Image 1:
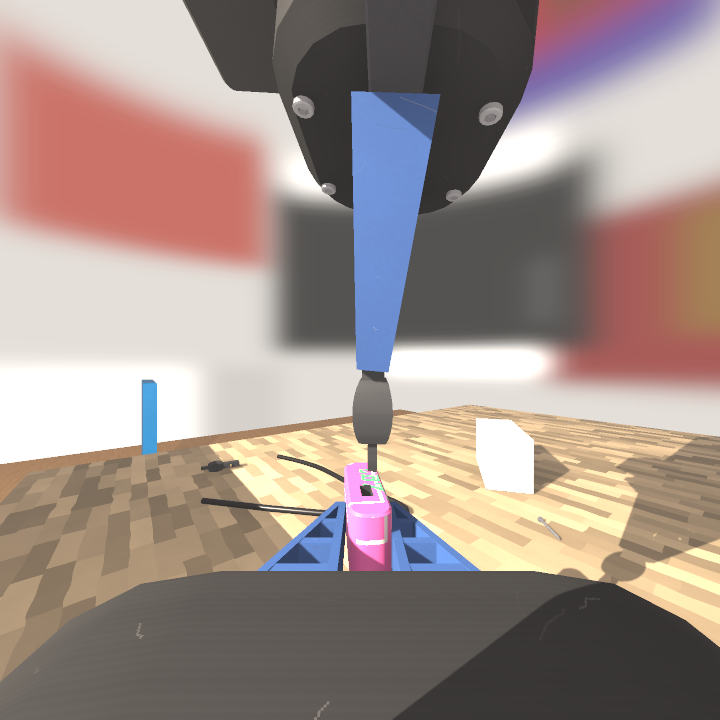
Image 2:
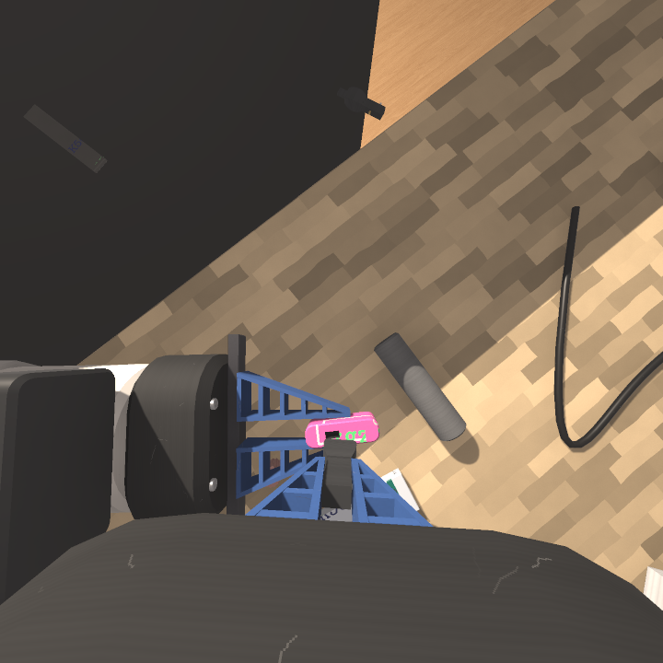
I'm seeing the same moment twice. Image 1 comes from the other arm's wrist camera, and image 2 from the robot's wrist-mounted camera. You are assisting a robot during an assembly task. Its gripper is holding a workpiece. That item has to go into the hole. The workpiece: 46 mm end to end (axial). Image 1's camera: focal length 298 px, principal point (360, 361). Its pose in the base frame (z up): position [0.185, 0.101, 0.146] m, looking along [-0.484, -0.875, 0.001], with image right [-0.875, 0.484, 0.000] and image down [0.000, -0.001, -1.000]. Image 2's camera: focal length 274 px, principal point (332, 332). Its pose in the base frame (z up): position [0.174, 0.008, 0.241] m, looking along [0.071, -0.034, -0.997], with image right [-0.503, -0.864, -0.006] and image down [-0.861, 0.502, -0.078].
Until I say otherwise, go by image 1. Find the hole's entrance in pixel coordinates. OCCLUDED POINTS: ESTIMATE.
(366, 490)
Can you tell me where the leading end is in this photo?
(372, 467)
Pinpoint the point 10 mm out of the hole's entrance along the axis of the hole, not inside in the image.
(366, 455)
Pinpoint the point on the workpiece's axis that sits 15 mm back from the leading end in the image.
(372, 417)
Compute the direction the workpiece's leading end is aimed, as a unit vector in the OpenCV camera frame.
[-0.01, 1.00, 0.05]
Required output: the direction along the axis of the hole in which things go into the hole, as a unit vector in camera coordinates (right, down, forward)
[0.00, 1.00, 0.03]
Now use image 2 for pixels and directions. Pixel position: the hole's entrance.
(332, 434)
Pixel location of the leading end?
(340, 442)
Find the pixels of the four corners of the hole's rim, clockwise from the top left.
(324, 432), (339, 430), (339, 437), (325, 439)
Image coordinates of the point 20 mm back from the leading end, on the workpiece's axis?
(339, 459)
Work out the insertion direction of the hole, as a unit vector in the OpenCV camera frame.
[0.04, 0.07, 1.00]
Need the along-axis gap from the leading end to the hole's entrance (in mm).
5.0
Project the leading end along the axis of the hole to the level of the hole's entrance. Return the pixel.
(340, 438)
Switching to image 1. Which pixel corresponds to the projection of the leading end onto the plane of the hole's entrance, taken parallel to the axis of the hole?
(372, 484)
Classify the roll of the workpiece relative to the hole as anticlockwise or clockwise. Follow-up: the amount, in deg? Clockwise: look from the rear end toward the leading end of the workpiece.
9° clockwise
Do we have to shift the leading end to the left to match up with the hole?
yes
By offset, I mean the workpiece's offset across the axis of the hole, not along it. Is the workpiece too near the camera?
No
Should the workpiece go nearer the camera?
Yes
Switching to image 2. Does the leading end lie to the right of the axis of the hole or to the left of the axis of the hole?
right
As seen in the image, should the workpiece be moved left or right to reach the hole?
Left
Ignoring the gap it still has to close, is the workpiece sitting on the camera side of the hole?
No
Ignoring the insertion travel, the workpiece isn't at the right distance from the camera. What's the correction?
Bring it closer to the camera.
